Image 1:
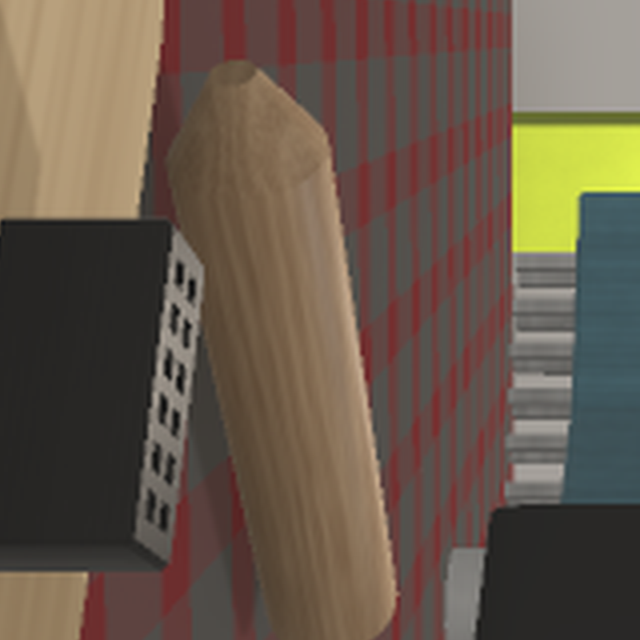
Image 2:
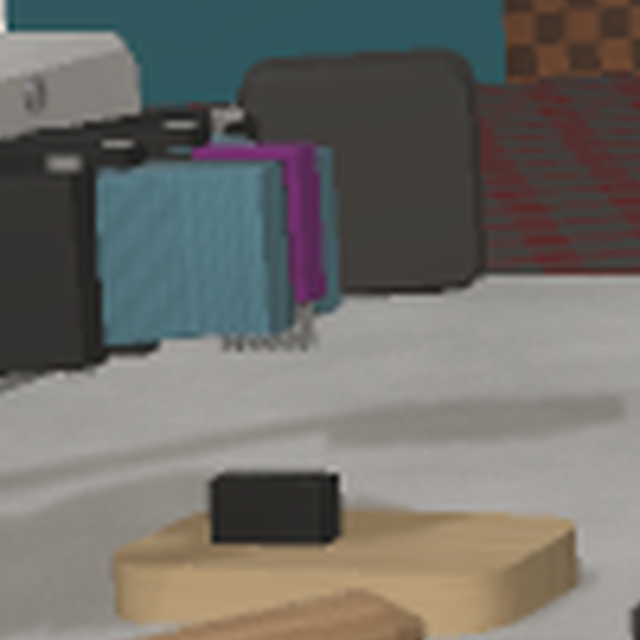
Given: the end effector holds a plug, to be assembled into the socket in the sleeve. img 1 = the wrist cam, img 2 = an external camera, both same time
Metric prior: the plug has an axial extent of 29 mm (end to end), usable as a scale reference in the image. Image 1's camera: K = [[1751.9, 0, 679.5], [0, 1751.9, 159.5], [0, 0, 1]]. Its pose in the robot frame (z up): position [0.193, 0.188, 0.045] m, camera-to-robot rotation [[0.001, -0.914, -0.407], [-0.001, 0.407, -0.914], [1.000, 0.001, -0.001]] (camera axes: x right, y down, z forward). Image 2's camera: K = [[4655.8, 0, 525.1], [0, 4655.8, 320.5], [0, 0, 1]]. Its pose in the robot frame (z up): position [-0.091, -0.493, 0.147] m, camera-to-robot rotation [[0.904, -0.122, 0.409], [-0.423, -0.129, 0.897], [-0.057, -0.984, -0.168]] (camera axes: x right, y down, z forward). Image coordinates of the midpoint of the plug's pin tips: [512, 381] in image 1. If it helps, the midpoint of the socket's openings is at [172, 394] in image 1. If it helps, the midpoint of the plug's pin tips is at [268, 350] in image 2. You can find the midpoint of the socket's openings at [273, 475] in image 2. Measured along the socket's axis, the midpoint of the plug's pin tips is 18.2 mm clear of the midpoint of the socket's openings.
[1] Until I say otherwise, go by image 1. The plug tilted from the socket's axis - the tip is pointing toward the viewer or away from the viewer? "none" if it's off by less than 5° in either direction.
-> none
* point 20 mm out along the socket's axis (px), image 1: [544, 394]
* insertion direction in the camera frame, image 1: [-1.00, 0.00, 0.00]
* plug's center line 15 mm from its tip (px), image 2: [261, 244]
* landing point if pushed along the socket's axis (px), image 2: [276, 476]
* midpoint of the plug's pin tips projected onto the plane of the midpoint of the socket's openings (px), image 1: [178, 380]
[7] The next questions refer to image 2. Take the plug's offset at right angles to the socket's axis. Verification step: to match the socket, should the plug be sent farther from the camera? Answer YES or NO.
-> YES
